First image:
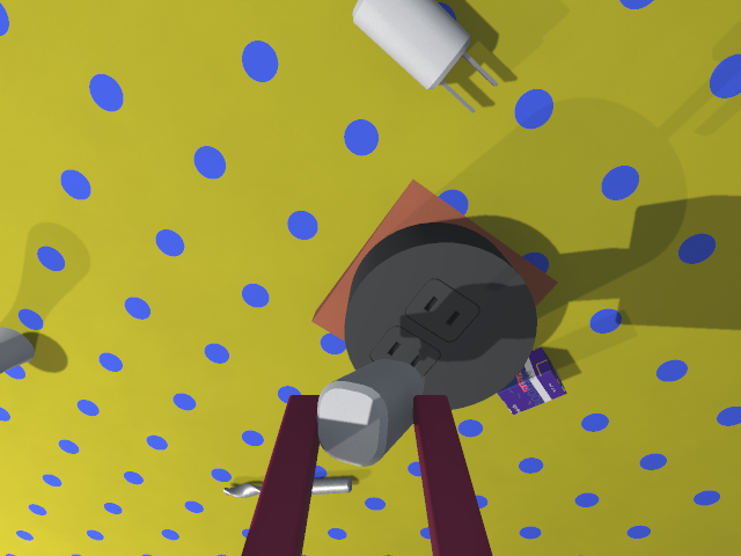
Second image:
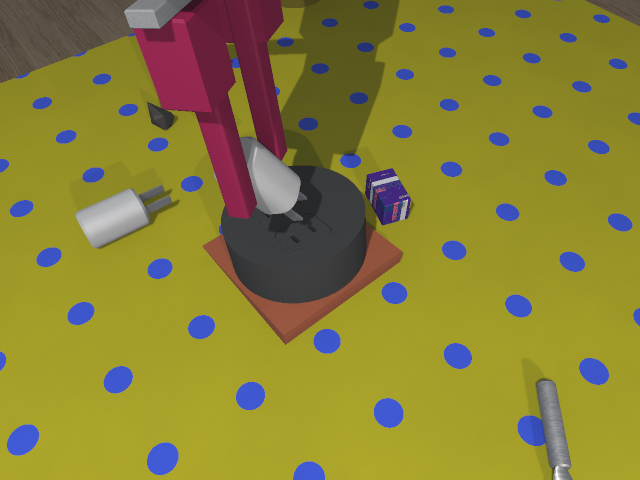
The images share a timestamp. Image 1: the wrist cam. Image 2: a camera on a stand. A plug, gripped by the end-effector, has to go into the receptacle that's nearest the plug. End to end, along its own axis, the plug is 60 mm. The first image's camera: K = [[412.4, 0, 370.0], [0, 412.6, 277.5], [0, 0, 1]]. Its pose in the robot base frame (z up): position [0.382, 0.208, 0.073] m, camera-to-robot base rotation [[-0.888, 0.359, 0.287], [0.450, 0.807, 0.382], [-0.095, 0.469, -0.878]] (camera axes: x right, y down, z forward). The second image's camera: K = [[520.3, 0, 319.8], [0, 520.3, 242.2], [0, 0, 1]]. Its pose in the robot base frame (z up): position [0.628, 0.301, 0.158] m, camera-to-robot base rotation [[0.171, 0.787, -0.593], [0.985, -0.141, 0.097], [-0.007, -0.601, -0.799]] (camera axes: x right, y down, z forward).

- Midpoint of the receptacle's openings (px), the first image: [405, 355]
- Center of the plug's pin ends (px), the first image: [408, 380]
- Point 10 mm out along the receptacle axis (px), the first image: [406, 367]
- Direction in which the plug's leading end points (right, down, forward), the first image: [0.39, 0.00, 0.92]
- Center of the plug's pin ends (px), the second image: [300, 209]
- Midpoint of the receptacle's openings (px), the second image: [303, 232]
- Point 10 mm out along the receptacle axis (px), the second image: [301, 221]
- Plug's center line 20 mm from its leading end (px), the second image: [280, 194]
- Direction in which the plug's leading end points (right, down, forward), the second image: [0.51, 0.37, 0.78]
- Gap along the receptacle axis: 18.9 mm
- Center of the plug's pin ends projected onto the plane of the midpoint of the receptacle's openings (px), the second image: [304, 232]
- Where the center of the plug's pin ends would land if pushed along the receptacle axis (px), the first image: [406, 356]
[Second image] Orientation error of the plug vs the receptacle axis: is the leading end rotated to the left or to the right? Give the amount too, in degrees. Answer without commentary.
28° right
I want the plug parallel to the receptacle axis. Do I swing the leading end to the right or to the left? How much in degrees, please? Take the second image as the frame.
28° left
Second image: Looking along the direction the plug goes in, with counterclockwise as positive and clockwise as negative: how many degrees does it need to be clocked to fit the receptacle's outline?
-34°
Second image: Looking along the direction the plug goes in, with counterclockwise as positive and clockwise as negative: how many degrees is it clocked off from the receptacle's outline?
34°
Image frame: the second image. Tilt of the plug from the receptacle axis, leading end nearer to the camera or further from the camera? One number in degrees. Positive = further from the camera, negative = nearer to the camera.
13
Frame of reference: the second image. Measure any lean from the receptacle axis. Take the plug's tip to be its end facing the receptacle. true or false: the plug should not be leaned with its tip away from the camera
true
